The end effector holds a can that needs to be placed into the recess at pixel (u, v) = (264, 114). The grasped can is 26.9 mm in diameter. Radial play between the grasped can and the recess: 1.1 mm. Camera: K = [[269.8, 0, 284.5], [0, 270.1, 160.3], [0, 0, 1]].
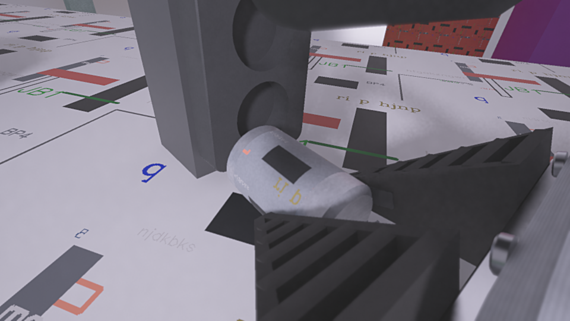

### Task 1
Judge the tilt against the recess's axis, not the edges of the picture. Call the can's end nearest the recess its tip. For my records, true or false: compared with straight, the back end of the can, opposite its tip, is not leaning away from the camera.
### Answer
True

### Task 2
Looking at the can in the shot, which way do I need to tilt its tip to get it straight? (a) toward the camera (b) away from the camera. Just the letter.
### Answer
a

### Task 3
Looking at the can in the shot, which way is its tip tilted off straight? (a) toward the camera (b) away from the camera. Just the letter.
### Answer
b

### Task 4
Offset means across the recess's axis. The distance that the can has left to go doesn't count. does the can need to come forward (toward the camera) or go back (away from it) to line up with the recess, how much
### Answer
back, 8.1 mm

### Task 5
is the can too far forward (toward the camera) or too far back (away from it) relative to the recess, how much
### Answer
too far forward, 8.1 mm

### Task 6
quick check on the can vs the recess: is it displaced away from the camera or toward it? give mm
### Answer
toward the camera, 8.1 mm

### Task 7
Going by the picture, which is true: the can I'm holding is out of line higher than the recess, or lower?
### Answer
lower

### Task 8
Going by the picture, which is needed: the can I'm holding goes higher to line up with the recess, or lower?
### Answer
higher

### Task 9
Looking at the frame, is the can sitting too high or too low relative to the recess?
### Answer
Too low

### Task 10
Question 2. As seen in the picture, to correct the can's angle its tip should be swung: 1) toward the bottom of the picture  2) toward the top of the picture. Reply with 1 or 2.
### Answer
1

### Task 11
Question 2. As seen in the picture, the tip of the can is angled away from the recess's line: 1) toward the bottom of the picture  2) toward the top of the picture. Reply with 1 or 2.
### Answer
2
